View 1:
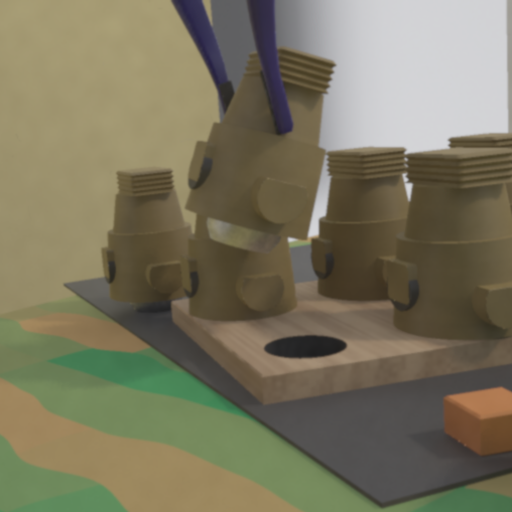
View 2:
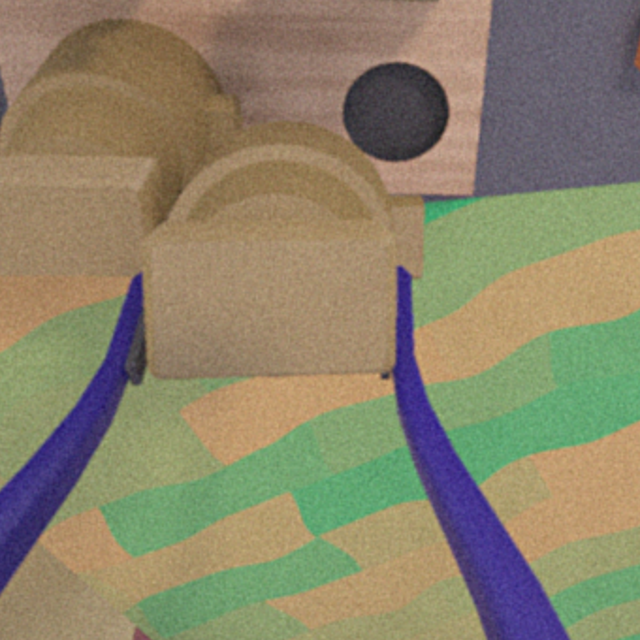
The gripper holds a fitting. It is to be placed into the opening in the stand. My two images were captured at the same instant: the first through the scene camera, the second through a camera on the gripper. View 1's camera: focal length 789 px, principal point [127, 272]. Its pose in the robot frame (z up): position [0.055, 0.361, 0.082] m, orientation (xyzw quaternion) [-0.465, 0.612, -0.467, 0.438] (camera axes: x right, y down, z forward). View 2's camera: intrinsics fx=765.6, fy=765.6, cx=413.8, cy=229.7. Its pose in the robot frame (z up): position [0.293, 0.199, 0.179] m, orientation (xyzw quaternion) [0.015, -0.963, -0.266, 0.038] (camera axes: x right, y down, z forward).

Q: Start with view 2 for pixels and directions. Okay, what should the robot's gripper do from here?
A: Tilt the fitting's back end 2° to the left and 20° away from the viewer, pivoting on its tip. Move the fitting 23.1 mm to the right and 11.7 mm toward the viewer. Then slide it straight in.
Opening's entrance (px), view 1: [305, 346]
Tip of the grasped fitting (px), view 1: [239, 245]
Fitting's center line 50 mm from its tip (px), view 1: [280, 96]
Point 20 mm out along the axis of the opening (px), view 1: [301, 284]
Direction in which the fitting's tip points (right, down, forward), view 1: [-0.24, 0.96, 0.16]
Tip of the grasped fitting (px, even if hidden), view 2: [290, 219]
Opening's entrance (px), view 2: [396, 113]
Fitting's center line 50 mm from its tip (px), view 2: [277, 282]
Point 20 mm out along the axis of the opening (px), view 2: [400, 149]
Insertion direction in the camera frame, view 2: [-0.07, -0.51, 0.86]
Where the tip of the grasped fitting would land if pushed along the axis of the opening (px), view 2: [299, 155]
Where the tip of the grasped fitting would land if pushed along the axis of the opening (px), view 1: [246, 334]
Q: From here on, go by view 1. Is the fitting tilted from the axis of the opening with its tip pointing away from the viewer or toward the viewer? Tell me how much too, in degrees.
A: Toward, 4°
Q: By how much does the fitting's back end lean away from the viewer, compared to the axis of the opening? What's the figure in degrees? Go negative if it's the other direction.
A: 4
